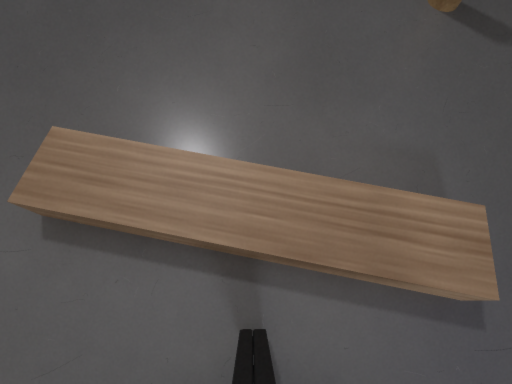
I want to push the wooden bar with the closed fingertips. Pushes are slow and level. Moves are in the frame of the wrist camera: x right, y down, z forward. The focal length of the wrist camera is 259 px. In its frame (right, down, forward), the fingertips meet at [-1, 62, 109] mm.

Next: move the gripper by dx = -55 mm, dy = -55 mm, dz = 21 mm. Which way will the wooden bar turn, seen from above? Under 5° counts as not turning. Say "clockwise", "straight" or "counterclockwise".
clockwise
